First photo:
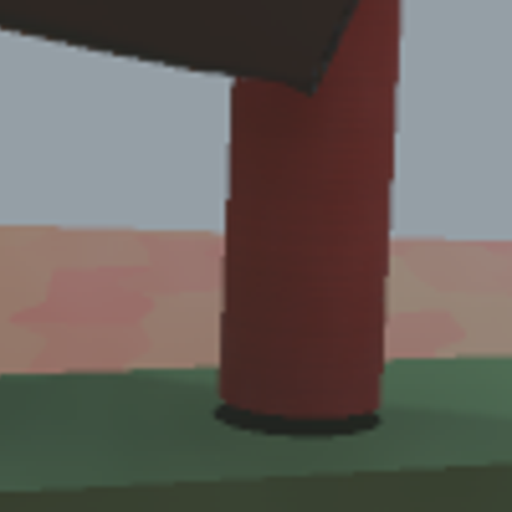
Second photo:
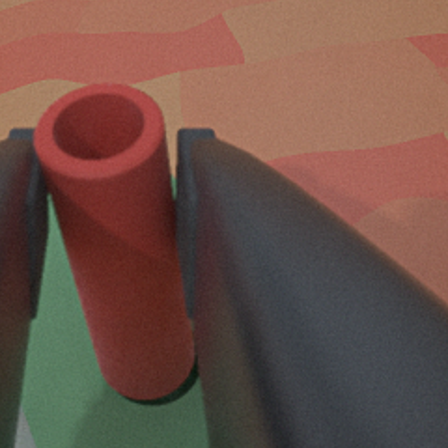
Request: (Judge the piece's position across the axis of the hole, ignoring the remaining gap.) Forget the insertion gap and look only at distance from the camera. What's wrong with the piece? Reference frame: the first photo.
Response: Too far from the camera.
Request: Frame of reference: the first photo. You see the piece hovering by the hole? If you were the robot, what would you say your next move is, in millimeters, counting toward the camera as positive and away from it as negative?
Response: +1.3 mm
